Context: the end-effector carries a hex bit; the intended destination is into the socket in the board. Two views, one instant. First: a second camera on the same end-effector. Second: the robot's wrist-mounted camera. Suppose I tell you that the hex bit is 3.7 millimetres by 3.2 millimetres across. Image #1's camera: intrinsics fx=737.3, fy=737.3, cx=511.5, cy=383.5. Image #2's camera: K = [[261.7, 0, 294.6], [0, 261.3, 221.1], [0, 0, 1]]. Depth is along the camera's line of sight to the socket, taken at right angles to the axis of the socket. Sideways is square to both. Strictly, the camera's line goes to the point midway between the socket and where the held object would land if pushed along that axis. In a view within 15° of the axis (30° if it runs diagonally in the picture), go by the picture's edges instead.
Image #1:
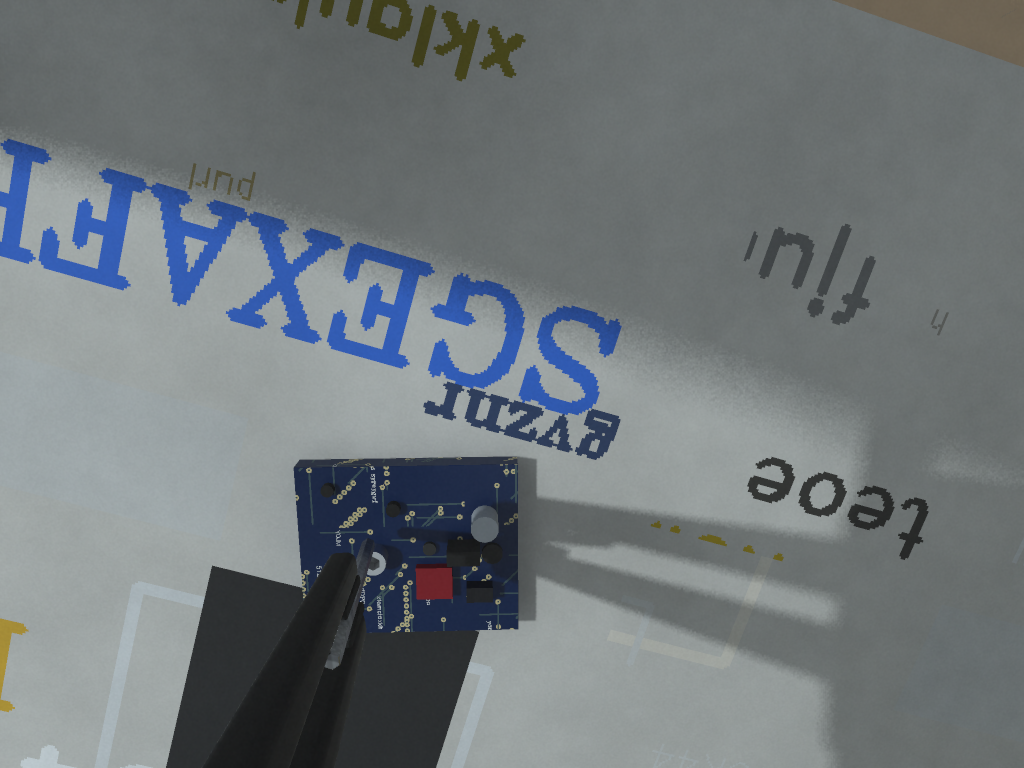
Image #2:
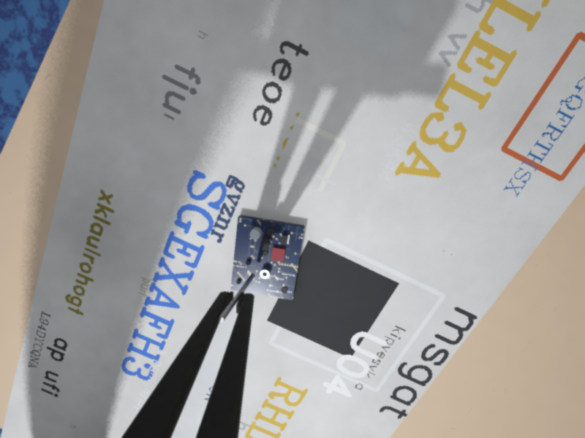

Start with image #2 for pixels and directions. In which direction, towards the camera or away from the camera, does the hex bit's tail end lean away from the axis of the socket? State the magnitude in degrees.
towards, 1°
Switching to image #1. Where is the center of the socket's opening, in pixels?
(372, 563)
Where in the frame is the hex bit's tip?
(368, 543)
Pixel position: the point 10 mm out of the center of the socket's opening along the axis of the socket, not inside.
(367, 580)
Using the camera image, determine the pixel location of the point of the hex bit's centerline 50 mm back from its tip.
(340, 633)
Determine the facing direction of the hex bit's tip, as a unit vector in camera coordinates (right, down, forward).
[-0.08, -0.15, 0.99]
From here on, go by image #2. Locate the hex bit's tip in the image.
(252, 275)
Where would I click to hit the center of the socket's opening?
(264, 274)
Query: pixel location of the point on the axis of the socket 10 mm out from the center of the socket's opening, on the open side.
(262, 280)
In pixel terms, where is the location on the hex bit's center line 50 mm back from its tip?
(228, 308)
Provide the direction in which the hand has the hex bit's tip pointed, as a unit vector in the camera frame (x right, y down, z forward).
[0.12, -0.19, 0.97]
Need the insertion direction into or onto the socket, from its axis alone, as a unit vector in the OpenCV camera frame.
[0.06, -0.24, 0.97]
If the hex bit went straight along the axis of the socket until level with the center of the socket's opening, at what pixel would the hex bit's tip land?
(254, 272)
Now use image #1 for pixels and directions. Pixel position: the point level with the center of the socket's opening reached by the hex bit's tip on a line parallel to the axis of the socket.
(371, 536)
